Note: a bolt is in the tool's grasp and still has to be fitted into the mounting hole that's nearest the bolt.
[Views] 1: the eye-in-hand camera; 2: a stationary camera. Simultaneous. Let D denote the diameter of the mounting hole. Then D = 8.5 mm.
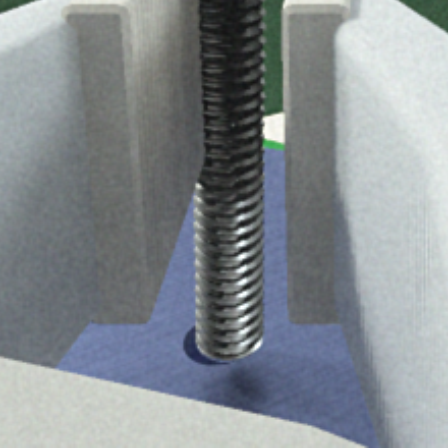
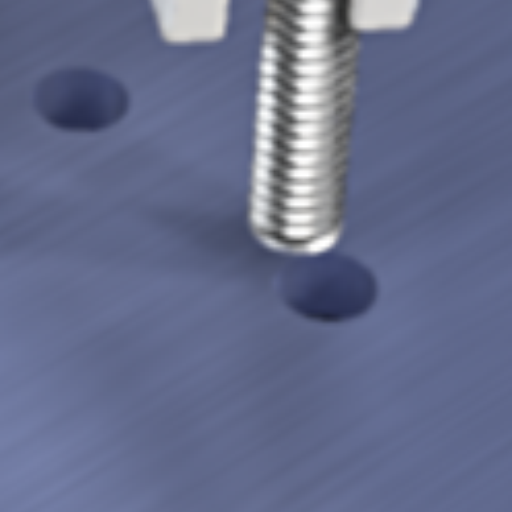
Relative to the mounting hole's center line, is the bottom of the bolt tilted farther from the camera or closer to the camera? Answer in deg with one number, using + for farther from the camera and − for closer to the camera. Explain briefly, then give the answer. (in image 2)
Bottom at [295, 224]
20 mm back along its center line: [311, 39]
If it were straight, that would be at [315, 39]
The difference has a component of 0.6 px closer to the camera
At about 7.93 px/mm, that's 0.6 / 7.93 = 0.1 mm
Its rear end leans asin(0.1 / 20) = 0° that way
Answer: 0

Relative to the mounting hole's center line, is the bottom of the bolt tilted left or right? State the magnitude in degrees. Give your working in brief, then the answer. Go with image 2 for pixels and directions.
Bottom at [295, 224]
20 mm back along its center line: [311, 39]
If it were straight, that would be at [315, 39]
The difference has a component of 4.2 px left
At about 12.48 px/mm, that's 4.2 / 12.48 = 0.3 mm
Its rear end leans asin(0.3 / 20) = 1° that way, so its bottom points right
Answer: 1° right

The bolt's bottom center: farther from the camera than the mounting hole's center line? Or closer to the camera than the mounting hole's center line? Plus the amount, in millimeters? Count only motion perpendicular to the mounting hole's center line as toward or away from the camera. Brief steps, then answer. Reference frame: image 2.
Image 2: bottom at [295, 224], mounting hole at [326, 286]
Image 1: bottom at [229, 340], mounting hole at [218, 340]
Let g be the gap along the axis, d the offset away from image 2's camera, and s the offset to the right in image 2
s ≈ -3.2 mm
In image 2 it looks 4.8 mm out along the axis: 0.74 g + 0.68 d = 4.8
In image 1 it looks -0.1 mm out along the axis: 0.78 g - 0.56 d + 0.28 s = -0.1
Solving: g = 3.4 mm, d = 3.3 mm
Answer: 3.3 mm farther

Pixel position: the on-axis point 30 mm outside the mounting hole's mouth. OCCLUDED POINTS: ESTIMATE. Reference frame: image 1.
[211, 113]

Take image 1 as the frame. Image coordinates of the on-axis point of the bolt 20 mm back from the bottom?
[228, 185]

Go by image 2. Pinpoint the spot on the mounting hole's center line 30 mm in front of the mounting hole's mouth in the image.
[359, 6]

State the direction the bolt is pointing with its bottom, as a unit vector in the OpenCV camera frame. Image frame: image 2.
[-0.03, 0.78, 0.63]

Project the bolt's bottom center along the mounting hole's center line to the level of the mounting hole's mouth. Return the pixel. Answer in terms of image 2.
[291, 254]

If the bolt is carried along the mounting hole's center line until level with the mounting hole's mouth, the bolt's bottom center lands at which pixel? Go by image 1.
[230, 365]
